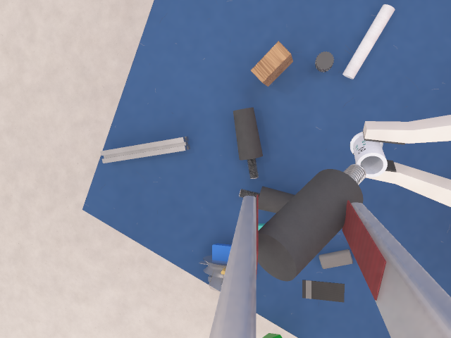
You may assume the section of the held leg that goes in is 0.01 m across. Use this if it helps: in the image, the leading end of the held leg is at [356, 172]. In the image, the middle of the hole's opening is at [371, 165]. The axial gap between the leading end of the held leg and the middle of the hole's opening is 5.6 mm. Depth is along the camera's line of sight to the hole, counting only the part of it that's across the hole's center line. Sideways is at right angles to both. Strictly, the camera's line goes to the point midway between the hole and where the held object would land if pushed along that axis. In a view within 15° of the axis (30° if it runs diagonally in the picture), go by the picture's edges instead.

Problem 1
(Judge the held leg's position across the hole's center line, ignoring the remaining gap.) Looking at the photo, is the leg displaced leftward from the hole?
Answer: Yes
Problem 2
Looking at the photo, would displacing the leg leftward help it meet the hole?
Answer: No
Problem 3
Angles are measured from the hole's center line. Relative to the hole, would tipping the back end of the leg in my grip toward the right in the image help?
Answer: Yes
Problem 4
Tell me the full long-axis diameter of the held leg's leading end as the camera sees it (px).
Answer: 19 px
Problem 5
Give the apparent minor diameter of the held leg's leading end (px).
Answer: 15 px
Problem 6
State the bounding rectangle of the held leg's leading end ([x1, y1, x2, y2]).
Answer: [347, 163, 366, 180]
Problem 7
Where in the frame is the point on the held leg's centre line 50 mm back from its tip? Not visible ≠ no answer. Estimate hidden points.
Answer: [305, 224]
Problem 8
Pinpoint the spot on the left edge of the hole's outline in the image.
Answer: [360, 167]
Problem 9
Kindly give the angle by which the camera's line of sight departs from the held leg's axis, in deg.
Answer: 37 degrees
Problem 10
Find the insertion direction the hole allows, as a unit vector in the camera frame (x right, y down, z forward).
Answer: [0.26, -0.49, 0.83]
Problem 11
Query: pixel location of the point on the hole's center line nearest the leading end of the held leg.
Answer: [373, 170]
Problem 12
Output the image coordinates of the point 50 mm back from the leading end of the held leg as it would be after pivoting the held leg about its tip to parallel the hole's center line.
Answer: [369, 237]
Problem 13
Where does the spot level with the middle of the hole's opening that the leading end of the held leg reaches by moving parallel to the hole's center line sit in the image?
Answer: [355, 167]
